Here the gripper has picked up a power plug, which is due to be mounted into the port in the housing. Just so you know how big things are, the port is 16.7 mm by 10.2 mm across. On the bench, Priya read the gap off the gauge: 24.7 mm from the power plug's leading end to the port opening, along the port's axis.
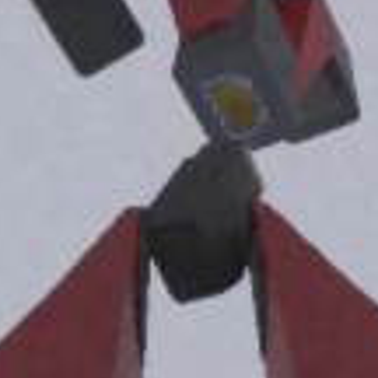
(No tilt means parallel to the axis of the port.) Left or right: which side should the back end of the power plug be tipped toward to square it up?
Right
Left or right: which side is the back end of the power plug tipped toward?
Left
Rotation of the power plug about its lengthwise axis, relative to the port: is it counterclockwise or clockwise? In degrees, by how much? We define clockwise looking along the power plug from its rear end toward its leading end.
0°
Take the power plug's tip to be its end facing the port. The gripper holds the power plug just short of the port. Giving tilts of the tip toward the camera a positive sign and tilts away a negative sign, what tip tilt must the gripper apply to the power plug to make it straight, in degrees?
+13°
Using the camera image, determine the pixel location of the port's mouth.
(237, 105)
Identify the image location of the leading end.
(236, 170)
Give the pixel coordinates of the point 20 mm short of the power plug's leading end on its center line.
(214, 209)
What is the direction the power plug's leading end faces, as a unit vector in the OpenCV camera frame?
[0.25, -0.24, 0.94]
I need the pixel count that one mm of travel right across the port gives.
4.1
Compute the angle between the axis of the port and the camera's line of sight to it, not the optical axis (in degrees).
32
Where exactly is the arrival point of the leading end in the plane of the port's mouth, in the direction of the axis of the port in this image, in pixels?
(240, 110)
